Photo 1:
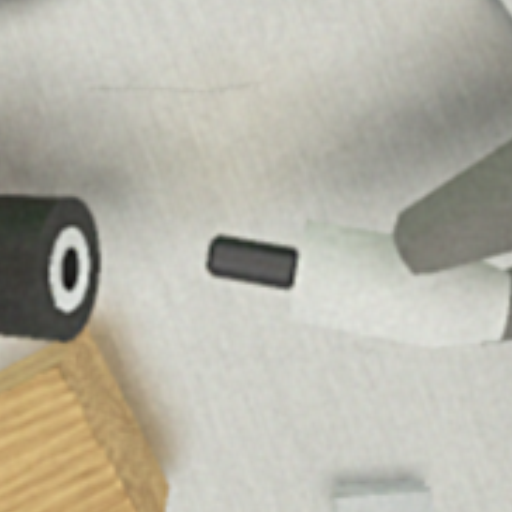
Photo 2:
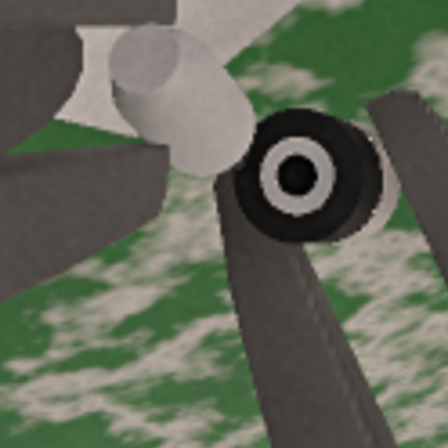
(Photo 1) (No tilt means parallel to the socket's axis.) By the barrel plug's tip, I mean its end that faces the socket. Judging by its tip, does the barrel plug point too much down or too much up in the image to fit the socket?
up
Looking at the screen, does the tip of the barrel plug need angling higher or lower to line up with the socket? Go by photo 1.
Lower
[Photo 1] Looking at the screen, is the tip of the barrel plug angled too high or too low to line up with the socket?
Too high
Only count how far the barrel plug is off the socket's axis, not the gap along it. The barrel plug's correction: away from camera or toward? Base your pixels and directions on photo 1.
Toward the camera.
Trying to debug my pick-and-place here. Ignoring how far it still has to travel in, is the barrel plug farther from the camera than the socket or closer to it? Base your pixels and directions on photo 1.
Farther
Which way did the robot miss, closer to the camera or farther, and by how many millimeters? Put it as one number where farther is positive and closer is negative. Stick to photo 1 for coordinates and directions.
+3.0 mm
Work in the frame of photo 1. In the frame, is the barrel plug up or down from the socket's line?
It's up from the line in the frame.
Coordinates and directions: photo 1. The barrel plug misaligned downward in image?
No
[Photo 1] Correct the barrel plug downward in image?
Yes
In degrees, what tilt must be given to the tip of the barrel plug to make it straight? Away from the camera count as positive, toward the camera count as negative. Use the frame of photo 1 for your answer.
+13°
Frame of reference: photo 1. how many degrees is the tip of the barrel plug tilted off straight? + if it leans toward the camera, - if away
+13°
